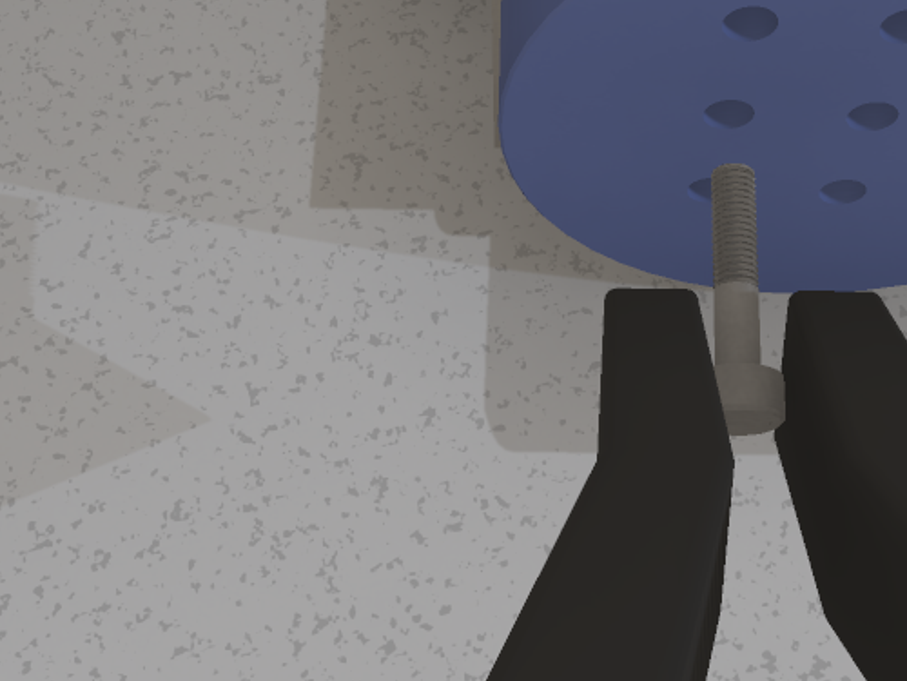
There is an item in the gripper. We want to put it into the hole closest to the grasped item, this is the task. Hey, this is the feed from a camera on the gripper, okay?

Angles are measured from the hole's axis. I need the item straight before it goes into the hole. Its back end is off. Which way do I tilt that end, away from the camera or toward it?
Toward the camera.

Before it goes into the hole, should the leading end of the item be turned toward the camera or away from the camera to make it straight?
away

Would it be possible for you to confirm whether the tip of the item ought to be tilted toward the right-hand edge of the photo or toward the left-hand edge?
It ought to be tilted toward the left-hand edge.
